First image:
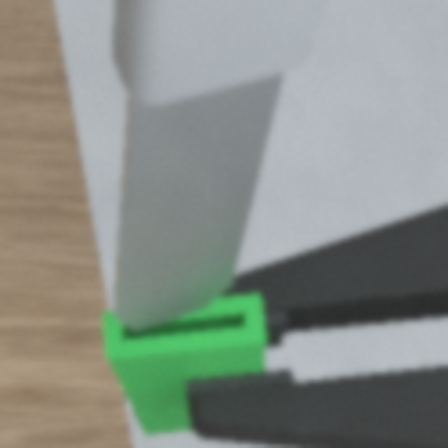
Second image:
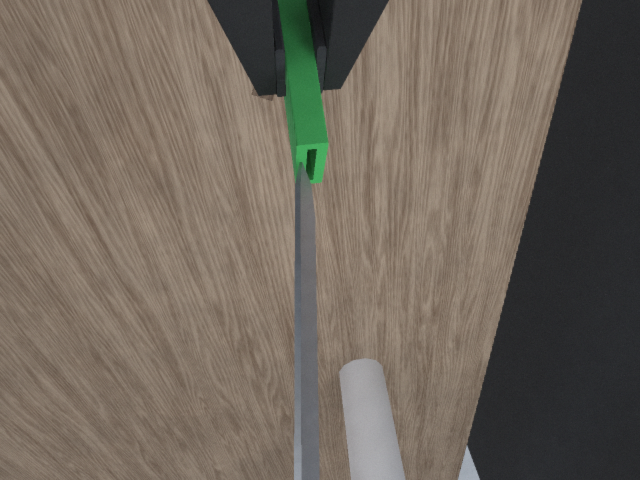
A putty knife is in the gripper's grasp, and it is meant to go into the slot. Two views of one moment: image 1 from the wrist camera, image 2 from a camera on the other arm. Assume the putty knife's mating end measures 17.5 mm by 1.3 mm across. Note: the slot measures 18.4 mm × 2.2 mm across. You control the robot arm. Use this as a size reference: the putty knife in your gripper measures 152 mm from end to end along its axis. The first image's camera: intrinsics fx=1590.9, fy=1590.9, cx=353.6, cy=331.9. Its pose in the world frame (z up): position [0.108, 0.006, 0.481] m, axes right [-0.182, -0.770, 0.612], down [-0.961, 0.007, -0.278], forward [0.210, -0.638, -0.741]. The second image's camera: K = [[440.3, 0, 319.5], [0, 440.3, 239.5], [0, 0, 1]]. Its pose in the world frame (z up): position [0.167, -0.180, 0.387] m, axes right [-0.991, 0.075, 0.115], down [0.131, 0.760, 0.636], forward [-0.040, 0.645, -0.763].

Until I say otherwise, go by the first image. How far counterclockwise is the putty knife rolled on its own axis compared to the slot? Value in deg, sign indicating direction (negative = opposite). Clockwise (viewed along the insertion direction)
13.5
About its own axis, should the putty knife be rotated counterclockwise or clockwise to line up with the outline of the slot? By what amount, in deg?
13.5 degrees clockwise
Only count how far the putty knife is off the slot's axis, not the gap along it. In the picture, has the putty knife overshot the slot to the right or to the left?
It has overshot to the left.
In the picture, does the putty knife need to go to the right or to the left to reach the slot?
It needs to go to the right.
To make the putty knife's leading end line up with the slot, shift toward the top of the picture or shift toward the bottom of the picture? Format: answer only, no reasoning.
Down
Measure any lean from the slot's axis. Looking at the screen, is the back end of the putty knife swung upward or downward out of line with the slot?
upward
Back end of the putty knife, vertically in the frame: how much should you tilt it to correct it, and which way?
8.1°, down
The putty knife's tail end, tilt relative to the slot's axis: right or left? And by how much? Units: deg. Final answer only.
6.7 degrees right
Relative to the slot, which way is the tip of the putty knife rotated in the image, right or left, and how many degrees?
Left, 6.7 degrees
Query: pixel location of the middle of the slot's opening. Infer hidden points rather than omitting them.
(183, 326)
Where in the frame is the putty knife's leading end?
(169, 318)
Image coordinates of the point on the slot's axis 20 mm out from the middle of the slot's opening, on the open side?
(175, 293)
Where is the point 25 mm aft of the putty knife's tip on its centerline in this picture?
(180, 249)
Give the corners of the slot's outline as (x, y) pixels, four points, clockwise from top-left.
(120, 326), (245, 312), (246, 327), (122, 340)
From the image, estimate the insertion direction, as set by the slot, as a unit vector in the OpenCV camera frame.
[-0.05, 0.22, 0.97]
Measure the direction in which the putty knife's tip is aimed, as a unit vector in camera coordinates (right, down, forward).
[-0.16, 0.35, 0.92]
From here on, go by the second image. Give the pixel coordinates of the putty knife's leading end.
(305, 173)
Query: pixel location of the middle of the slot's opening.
(310, 166)
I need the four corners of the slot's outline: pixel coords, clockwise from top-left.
(307, 149), (317, 148), (313, 179), (304, 180)
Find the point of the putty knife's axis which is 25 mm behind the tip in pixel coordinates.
(306, 267)
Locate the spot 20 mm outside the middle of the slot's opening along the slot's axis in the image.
(321, 243)
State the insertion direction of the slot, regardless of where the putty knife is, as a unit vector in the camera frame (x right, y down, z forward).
[-0.14, -0.96, 0.25]
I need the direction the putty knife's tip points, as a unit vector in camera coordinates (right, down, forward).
[-0.02, -0.92, 0.38]
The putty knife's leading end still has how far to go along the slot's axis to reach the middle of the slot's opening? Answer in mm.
1.0 mm
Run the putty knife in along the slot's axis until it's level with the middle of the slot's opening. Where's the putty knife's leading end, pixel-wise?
(305, 169)
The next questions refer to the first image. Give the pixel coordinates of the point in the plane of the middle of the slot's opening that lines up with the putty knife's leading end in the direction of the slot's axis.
(170, 319)
